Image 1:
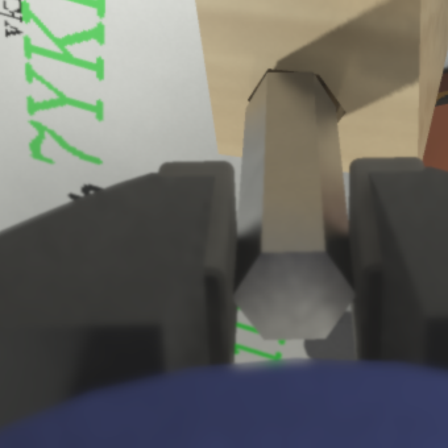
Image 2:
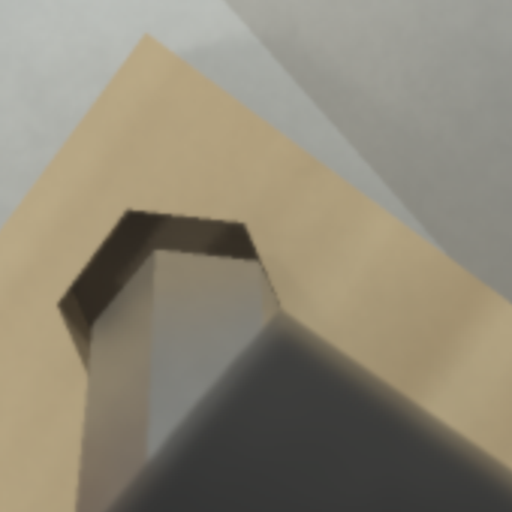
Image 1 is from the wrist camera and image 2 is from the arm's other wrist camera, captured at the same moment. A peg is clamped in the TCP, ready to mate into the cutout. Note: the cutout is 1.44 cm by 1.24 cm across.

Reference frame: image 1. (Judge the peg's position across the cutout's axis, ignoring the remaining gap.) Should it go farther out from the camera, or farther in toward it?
Farther out from the camera, 1.5 mm.
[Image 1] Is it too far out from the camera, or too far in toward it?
Too far in toward the camera, 1.5 mm.
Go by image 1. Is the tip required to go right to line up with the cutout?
Yes
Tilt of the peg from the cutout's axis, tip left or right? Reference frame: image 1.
Left
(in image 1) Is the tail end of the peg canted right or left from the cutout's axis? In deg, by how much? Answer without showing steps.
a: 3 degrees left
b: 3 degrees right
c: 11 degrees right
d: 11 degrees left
c
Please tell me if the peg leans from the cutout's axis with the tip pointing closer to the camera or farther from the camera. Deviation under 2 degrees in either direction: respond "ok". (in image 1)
Farther
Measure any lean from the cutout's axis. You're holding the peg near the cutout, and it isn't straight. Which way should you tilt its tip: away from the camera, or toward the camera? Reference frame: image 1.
toward
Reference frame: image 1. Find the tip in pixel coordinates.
(290, 107)
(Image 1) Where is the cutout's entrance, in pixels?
(296, 106)
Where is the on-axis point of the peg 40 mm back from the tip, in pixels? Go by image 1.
(294, 292)
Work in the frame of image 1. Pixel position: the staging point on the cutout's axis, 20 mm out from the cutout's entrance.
(254, 209)
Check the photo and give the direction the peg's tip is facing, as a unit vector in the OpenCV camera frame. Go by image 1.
[-0.03, -0.41, 0.91]
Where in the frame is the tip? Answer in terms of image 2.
(195, 336)
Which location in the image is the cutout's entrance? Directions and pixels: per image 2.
(174, 317)
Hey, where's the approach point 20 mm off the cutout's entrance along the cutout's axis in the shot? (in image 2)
(162, 350)
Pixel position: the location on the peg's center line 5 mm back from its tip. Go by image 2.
(195, 375)
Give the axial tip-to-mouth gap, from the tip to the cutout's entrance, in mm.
2.3 mm
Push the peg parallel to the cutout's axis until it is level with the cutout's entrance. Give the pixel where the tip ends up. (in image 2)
(196, 332)
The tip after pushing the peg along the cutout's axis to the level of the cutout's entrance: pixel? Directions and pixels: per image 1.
(295, 97)
